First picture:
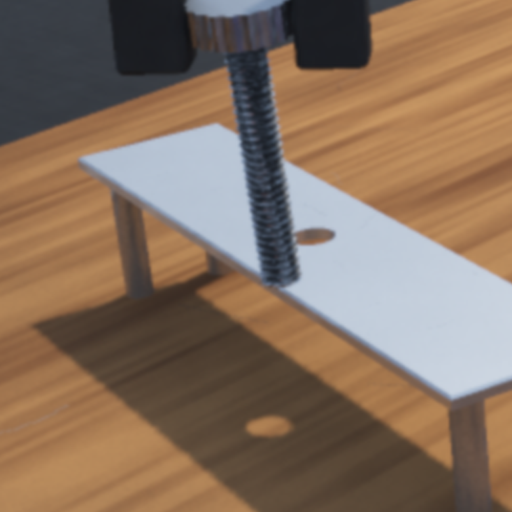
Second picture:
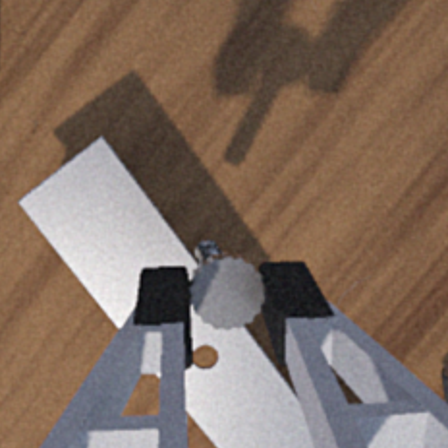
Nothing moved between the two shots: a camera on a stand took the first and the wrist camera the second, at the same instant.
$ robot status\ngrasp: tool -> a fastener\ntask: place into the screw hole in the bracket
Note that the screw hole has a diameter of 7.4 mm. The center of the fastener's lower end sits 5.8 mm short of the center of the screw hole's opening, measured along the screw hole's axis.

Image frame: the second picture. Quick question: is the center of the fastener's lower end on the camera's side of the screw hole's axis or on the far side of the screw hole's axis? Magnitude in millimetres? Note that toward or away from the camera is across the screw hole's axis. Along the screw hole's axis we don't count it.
29.8 mm to the camera's side
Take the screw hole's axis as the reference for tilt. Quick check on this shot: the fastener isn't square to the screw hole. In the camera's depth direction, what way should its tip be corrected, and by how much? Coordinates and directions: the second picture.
Toward the camera, 3°
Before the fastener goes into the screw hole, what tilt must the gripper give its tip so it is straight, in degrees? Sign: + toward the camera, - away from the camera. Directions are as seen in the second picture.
+3°
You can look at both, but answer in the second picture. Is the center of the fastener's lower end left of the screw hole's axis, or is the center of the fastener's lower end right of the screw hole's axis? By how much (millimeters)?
6.1 mm right
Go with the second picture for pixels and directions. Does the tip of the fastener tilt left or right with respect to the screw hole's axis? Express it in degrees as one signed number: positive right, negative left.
-2
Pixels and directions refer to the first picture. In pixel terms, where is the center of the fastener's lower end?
(281, 279)
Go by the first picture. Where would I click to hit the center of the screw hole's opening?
(312, 236)
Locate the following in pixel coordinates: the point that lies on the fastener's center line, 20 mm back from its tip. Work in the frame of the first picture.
(261, 148)
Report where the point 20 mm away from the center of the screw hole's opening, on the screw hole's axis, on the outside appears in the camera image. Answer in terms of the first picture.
(298, 114)
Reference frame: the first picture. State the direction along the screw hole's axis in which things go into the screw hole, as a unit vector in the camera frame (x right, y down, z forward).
[0.05, 0.89, 0.45]
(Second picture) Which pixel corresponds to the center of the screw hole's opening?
(205, 357)
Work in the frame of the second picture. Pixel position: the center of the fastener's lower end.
(207, 251)
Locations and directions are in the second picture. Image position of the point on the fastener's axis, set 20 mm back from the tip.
(215, 269)
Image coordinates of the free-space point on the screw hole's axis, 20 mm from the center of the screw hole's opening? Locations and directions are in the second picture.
(210, 389)
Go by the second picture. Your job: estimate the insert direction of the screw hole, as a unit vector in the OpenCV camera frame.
[-0.08, -0.33, 0.94]
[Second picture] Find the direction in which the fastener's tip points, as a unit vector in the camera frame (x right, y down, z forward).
[-0.10, -0.28, 0.95]
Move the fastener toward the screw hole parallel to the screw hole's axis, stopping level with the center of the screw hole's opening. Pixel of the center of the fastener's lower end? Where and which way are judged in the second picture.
(205, 245)
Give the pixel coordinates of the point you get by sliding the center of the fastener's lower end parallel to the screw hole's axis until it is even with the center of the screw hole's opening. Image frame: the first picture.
(286, 316)
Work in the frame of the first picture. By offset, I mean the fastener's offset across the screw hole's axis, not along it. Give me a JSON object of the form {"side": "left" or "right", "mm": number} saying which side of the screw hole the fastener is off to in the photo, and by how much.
{"side": "left", "mm": 5.2}
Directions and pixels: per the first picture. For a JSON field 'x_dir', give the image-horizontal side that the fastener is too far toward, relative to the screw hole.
left
